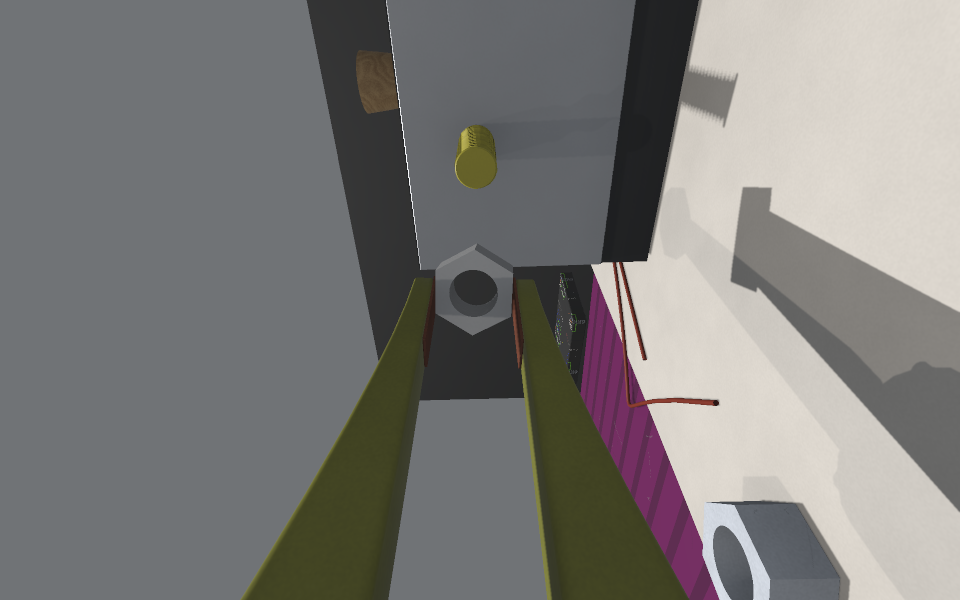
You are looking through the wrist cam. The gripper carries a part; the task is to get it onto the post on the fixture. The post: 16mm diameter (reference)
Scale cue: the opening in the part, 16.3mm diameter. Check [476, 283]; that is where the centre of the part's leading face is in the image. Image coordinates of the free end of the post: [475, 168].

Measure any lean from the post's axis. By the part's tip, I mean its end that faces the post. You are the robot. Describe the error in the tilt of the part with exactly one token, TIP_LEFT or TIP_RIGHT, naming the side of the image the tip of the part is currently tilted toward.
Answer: TIP_RIGHT
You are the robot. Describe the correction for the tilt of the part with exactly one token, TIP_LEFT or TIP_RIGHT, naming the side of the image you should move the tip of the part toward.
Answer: TIP_LEFT
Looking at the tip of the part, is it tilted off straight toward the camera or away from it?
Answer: Away
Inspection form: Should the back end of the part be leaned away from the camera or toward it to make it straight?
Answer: The back end should be leaned 17° away from the camera.
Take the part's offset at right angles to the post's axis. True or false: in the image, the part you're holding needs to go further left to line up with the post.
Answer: True
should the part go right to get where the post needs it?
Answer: no
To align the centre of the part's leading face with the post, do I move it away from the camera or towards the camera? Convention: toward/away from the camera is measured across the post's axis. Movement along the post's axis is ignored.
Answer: Towards
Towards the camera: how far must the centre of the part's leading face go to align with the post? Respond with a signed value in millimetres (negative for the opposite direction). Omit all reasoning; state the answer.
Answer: 34.9
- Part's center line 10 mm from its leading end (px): [474, 290]
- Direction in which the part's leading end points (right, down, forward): [0.06, -0.28, 0.96]
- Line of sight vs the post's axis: 16°
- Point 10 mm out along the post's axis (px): [475, 177]
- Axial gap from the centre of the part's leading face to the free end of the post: 23.2 mm
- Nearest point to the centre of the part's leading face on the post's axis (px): [475, 189]
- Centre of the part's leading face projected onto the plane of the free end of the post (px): [476, 254]
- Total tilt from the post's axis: 17°
